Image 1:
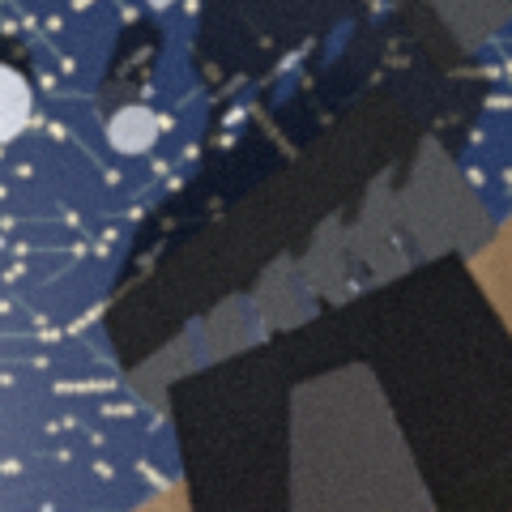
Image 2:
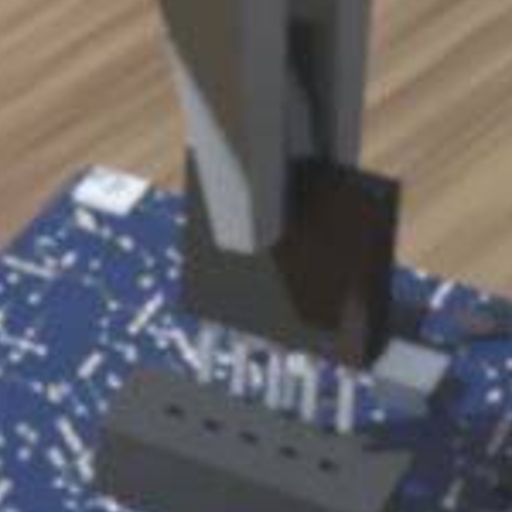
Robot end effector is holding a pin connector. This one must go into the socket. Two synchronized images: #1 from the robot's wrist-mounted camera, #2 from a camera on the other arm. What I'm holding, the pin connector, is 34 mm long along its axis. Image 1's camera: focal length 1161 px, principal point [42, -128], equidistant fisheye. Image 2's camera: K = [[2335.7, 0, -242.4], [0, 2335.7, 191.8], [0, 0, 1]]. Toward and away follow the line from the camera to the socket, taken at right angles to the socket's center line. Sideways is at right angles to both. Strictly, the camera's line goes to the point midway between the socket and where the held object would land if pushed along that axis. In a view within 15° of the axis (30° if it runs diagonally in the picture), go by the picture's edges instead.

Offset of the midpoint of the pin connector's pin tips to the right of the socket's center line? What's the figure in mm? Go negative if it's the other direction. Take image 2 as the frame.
1.9

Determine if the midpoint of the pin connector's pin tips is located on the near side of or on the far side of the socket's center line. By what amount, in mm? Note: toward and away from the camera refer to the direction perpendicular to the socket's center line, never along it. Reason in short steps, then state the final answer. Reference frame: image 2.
Image 2: tip at [274, 403], socket at [253, 437]
Image 1: tip at [296, 277], socket at [320, 307]
Let g be the gap along the axis, d the offset away from image 2's camera, and s the offset to the right in image 2
s ≈ 1.9 mm
In image 2 it looks 4.8 mm out along the axis: 0.81 g + 0.59 d = 4.8
In image 1 it looks -3.5 mm out along the axis: 0.66 g - 0.7 d - 0.26 s = -3.5
Solving: g = 1.7 mm, d = 5.9 mm
Final answer: 5.9 mm to the far side

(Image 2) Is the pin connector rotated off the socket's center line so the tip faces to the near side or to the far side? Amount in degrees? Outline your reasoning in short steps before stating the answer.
If it were straight, the pin connector would be seen about 55° from end-on
It's seen about 61° from end-on
Its back end leans 61 - 55 = 6° to the far side, so its tip points to the near side
Final answer: 6° to the near side

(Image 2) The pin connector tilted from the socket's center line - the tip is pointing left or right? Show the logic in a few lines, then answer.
Tip at [274, 403]
30 mm back along its center line: [289, 189]
If it were straight, that would be at [310, 204]
The difference has a component of 23.3 px left
At about 8.43 px/mm, that's 23.3 / 8.43 = 2.8 mm
Its back end leans asin(2.8 / 30) = 5° that way, so its tip points right
Final answer: right

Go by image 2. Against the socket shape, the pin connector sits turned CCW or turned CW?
CW

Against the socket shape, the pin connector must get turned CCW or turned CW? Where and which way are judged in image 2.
CCW
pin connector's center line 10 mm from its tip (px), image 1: [322, 341]
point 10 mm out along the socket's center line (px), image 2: [264, 373]
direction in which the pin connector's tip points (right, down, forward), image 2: [0.03, 0.91, 0.41]
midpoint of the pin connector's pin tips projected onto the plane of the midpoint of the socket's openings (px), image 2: [273, 413]
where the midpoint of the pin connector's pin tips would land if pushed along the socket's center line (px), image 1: [290, 268]
